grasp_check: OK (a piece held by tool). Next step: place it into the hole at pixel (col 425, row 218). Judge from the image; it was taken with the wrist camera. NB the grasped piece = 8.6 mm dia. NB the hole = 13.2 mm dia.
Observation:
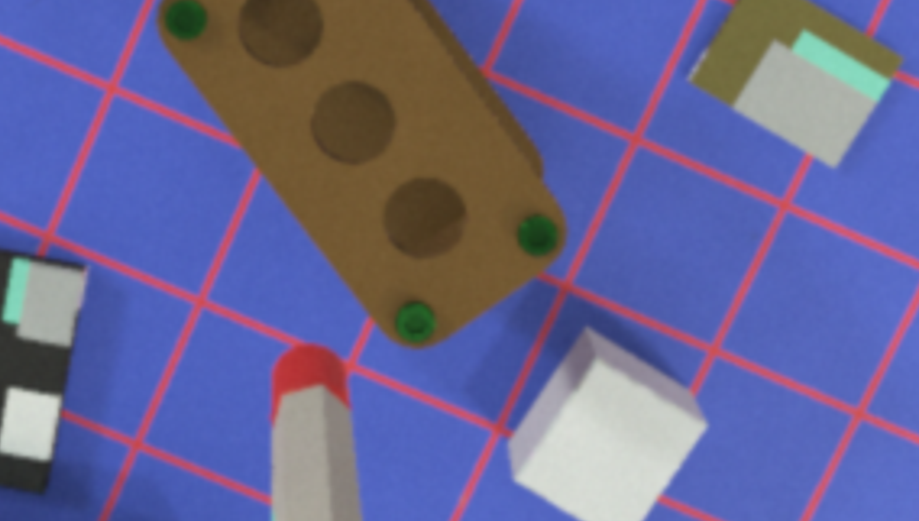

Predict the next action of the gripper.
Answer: Swing the piece's back end 5° to the left and 5° toward the top of the picture, pivoting on its leading end. Shift the piece 14 mm to the right. Then push it straight in.
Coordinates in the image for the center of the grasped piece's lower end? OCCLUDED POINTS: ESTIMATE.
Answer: [309, 375]
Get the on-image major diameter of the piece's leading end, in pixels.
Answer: 58
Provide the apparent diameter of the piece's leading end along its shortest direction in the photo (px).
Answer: 53
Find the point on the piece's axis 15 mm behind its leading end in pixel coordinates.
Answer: [312, 436]
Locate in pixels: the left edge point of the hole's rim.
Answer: [383, 218]
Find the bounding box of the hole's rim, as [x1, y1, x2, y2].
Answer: [383, 177, 467, 259]
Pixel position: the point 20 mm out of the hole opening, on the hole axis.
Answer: [426, 254]
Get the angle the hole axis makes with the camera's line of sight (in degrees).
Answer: 15
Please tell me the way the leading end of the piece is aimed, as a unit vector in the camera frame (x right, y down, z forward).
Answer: [-0.09, -0.21, 0.97]
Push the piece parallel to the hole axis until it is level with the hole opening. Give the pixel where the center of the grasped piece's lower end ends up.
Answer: [336, 223]
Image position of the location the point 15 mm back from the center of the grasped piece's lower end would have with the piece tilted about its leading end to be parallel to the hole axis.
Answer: [299, 426]
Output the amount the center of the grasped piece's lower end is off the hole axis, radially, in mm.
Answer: 14
